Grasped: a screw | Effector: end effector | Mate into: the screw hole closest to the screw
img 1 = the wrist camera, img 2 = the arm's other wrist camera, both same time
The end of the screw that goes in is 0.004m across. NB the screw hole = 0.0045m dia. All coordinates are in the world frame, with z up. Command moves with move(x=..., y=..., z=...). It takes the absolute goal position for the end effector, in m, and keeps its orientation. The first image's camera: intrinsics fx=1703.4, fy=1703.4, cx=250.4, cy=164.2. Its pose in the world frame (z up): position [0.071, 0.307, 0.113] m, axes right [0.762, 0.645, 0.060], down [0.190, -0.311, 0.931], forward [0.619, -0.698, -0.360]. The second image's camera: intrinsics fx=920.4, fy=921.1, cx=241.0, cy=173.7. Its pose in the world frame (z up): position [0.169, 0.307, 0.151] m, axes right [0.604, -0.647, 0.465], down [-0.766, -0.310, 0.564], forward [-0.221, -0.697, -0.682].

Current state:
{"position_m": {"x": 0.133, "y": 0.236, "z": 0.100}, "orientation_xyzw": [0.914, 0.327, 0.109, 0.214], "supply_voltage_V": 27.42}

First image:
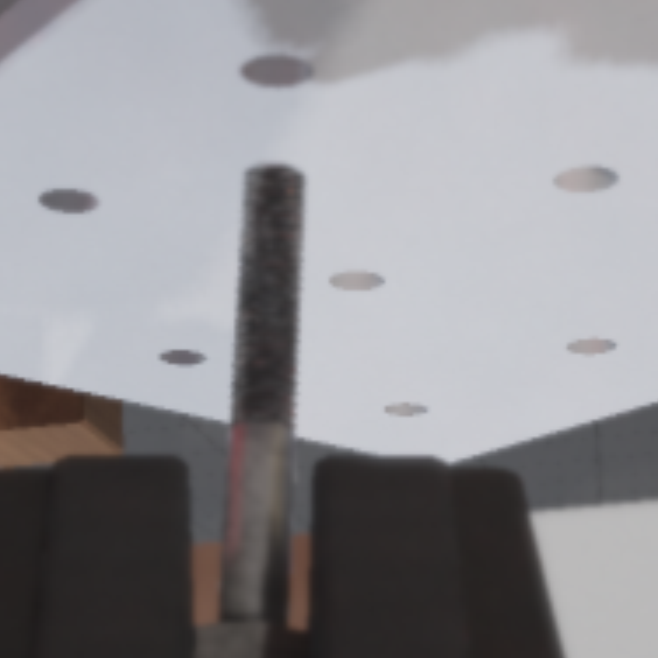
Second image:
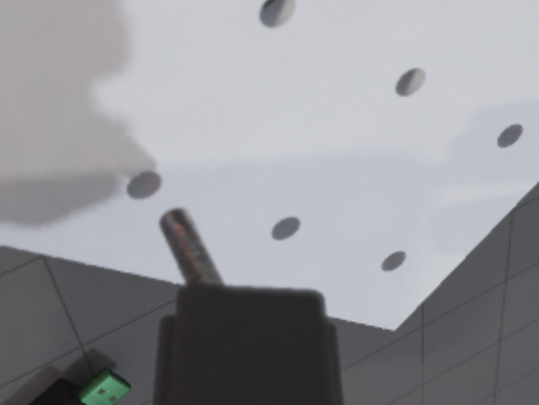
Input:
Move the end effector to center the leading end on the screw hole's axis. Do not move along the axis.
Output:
move(x=0.132, y=0.237, z=0.100)
